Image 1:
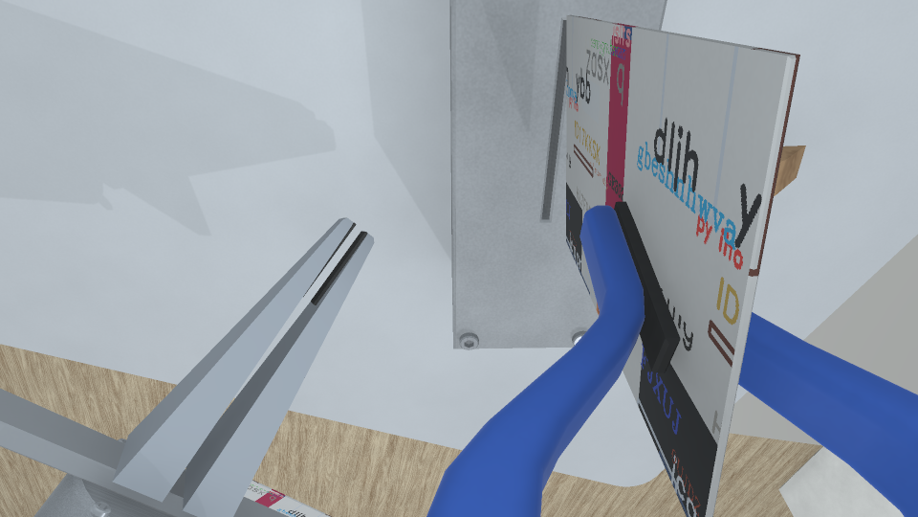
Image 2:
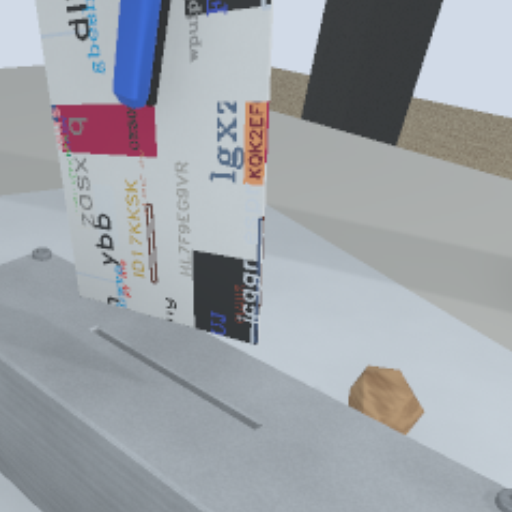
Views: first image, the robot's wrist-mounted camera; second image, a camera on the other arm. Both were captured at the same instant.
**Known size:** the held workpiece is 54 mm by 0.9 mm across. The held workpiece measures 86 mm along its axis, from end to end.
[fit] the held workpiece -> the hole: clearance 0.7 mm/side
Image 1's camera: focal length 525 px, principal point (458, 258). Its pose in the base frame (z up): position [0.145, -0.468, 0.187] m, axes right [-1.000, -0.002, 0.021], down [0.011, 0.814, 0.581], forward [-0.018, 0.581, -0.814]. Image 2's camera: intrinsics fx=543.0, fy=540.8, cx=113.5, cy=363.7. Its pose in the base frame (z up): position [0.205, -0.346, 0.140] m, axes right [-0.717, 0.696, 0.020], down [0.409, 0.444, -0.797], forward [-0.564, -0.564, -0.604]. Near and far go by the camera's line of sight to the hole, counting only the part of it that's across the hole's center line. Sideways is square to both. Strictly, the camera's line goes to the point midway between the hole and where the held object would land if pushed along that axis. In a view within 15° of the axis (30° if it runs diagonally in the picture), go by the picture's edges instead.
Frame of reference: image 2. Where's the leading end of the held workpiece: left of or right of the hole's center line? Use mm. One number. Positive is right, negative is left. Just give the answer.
-3
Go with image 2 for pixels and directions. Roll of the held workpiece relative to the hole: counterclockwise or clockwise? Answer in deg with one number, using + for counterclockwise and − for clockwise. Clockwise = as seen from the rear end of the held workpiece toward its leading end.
5
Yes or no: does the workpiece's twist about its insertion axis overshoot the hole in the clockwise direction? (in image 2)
No
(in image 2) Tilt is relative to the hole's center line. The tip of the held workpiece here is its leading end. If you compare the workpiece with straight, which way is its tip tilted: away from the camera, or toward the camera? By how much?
Toward the camera, 5 degrees
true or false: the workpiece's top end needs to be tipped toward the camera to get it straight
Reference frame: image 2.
true
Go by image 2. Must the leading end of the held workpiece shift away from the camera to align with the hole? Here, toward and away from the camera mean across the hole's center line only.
no
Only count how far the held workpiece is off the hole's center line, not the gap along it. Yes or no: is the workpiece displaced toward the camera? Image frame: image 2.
No
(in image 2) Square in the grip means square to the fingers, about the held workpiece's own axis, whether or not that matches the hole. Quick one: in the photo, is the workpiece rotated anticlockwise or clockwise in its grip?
It's rotated anticlockwise in its grip.
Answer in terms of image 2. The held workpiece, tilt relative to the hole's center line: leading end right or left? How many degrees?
right, 8°
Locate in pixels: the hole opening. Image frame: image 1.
(555, 132)
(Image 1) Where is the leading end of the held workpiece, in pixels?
(568, 138)
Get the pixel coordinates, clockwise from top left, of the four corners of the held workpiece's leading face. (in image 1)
(566, 22), (570, 21), (569, 235), (565, 236)
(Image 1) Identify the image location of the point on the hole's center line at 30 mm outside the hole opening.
(579, 184)
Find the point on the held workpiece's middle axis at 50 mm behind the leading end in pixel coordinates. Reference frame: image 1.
(628, 217)
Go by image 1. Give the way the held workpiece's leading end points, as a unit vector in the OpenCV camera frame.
[0.00, -0.45, 0.89]
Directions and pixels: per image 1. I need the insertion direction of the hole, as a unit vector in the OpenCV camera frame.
[-0.02, -0.58, 0.81]
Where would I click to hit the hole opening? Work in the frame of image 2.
(167, 371)
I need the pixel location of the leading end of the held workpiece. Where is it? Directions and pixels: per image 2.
(158, 317)
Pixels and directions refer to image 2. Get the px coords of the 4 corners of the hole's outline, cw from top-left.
(92, 329), (98, 326), (259, 422), (254, 427)
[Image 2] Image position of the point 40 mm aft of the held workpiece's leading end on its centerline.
(147, 147)
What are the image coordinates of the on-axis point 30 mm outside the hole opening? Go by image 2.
(177, 266)
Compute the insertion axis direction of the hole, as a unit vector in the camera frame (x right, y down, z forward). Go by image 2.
[-0.02, 0.80, 0.60]
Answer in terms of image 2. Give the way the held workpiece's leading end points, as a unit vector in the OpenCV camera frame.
[0.10, 0.85, 0.52]
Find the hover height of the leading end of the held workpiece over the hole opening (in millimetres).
14 mm
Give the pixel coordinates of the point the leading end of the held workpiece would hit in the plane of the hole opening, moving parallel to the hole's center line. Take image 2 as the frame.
(155, 364)
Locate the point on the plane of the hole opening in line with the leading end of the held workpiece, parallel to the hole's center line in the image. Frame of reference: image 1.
(557, 116)
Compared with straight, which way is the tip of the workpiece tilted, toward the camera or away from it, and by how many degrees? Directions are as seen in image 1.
Away from the camera, 8°
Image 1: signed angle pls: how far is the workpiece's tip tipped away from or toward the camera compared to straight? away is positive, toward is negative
+8°
